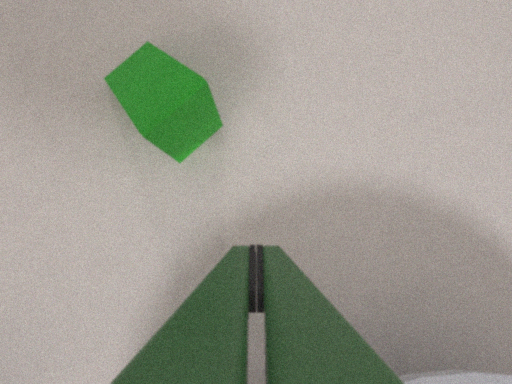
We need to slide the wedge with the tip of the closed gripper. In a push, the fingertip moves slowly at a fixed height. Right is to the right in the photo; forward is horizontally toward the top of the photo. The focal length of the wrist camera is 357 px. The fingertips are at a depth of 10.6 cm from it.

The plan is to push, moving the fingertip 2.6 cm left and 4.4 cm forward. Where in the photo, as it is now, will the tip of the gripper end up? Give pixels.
[172, 108]

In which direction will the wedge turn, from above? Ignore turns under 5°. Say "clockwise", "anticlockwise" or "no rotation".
no rotation
